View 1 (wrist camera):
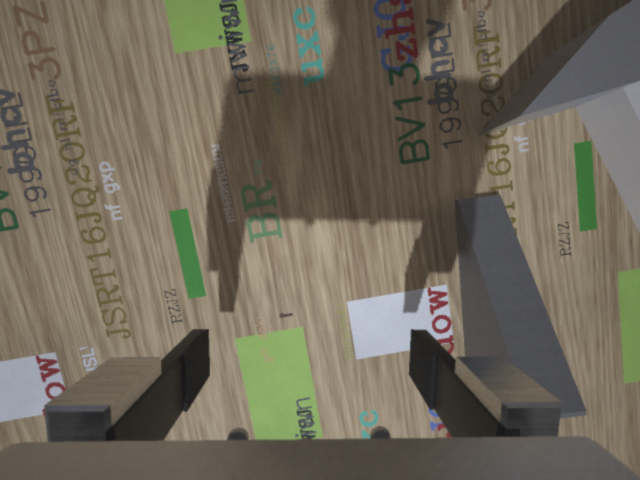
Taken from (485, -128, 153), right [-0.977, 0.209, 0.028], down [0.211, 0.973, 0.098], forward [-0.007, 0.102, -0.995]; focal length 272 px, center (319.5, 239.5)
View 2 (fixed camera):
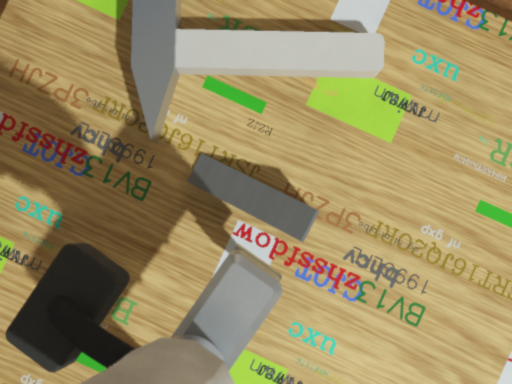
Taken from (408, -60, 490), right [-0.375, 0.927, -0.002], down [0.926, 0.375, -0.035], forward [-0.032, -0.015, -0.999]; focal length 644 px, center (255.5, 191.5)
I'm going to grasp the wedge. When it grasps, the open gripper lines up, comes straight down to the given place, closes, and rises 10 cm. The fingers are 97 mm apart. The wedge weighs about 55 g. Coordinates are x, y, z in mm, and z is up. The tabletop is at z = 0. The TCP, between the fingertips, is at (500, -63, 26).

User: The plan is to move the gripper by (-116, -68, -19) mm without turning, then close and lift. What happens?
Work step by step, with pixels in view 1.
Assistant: Open fingertips: (407, 167) and (585, 170)
Their height above the table: 8 mm
Way in: clear.
Between the pads: nothing. They close 11 mm to the side of it.
Answer: The fingers miss it, and close on air.
